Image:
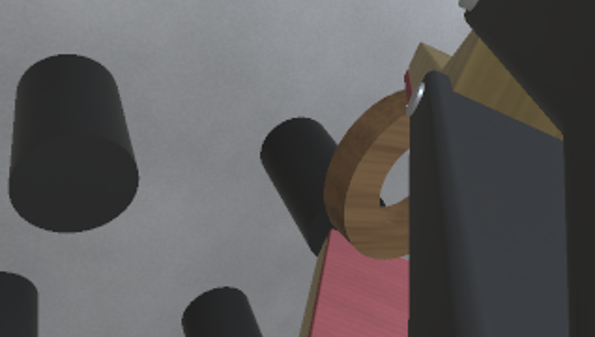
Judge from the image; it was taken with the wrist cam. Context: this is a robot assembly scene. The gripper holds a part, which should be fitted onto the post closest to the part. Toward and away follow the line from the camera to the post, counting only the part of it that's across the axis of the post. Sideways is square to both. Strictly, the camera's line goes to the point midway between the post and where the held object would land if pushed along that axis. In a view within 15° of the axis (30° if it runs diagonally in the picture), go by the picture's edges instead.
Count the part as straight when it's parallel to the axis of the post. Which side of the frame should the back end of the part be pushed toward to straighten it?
Left
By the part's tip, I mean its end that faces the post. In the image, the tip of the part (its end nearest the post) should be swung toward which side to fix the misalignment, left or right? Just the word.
right
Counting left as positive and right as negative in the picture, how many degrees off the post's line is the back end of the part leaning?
-7°
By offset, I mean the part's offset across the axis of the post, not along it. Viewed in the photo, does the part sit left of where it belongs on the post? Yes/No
No
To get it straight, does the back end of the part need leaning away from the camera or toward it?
Toward the camera
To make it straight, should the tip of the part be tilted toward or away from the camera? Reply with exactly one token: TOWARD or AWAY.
AWAY
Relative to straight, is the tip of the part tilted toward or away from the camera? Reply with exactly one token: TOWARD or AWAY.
TOWARD
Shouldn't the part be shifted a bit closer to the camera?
No
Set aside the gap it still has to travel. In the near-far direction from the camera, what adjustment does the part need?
Move it farther from the camera.
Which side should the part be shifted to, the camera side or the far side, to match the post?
The far side, 10.0 mm.
